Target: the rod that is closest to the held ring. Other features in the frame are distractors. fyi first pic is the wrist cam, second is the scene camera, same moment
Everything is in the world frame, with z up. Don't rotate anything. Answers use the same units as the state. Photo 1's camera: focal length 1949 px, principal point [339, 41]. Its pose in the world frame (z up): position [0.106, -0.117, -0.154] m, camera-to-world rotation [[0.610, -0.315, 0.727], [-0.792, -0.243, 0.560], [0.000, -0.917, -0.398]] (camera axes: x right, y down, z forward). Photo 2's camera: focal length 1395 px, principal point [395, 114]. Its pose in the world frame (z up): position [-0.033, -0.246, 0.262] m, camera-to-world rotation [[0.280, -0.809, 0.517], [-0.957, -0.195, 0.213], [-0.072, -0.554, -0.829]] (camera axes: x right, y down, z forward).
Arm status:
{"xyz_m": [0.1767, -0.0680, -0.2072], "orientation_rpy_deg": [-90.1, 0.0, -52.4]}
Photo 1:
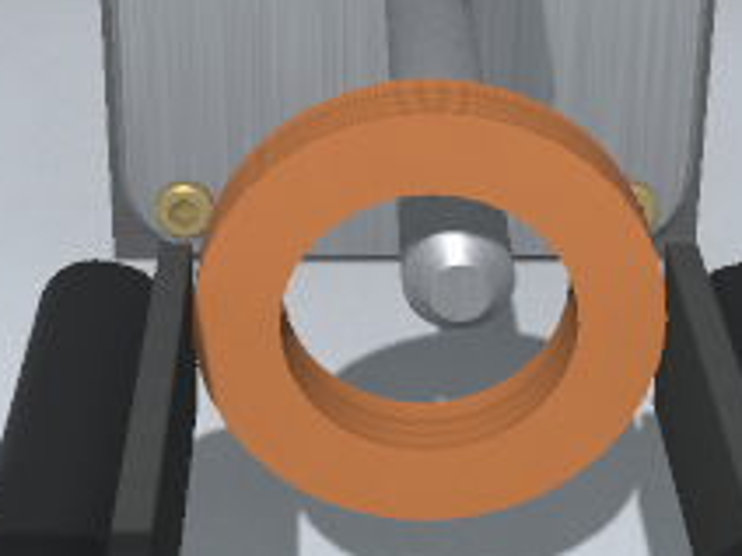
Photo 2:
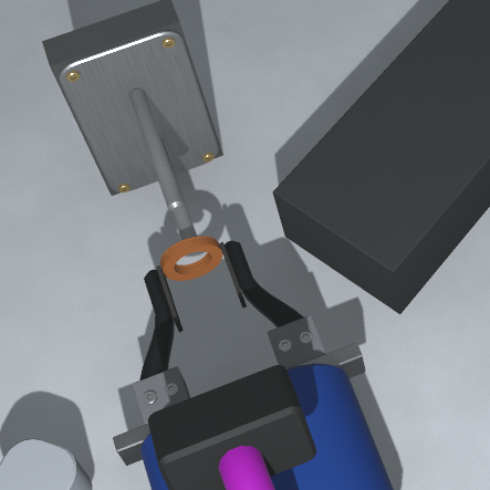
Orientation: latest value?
[-90.1, 0.0, -52.4]
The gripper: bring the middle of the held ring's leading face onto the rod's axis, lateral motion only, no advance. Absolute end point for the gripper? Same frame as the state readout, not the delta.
[0.1778, -0.0695, -0.2080]
